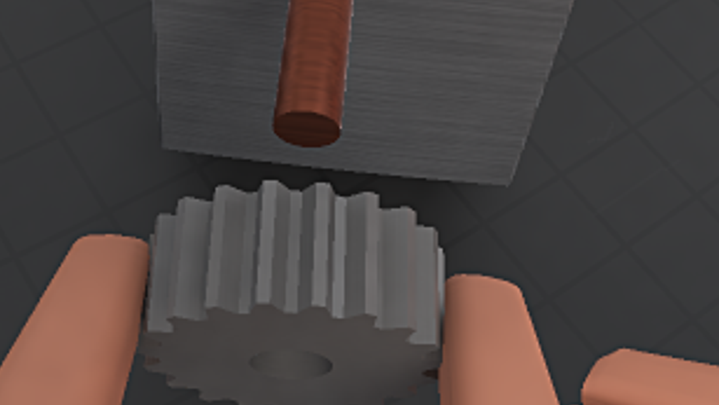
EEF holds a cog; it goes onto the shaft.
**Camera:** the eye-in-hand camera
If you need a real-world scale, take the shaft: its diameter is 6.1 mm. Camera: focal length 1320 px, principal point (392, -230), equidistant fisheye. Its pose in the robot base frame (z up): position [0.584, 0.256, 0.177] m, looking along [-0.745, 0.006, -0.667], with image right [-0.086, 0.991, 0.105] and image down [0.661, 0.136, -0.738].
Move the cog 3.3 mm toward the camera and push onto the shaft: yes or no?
No. Swing the cog's back end 3° left, pivoting on its leading end. Then make that move, and push it straight on.

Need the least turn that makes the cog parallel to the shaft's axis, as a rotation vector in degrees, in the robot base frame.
[0, -1, -3]

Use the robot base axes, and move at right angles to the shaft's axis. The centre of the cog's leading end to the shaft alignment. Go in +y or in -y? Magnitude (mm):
-y, 0.3 mm

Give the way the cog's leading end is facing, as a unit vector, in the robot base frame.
[-1.00, -0.09, 0.01]
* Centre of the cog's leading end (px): (296, 251)
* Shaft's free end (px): (306, 129)
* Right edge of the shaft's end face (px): (340, 133)
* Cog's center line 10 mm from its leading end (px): (291, 357)
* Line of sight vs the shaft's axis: 58°
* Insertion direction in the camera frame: [0.05, -0.67, 0.74]
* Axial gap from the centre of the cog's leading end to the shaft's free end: 10.5 mm
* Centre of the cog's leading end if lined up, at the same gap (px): (294, 233)
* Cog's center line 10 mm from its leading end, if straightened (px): (284, 356)
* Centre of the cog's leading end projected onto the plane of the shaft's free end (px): (307, 149)
